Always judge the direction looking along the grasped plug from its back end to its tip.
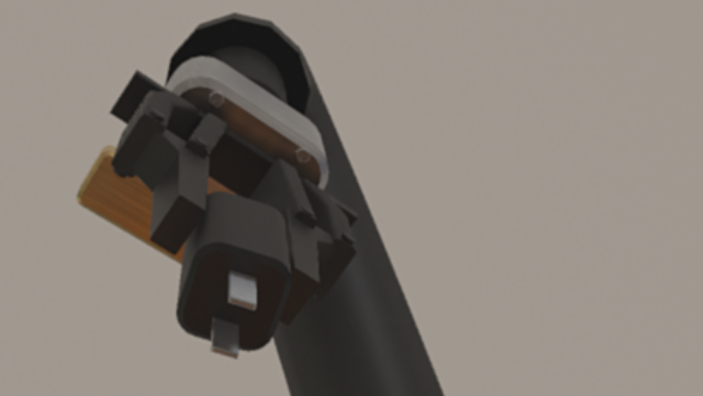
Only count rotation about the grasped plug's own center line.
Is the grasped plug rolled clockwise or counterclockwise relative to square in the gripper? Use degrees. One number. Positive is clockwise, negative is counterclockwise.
15
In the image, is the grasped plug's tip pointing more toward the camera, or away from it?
toward
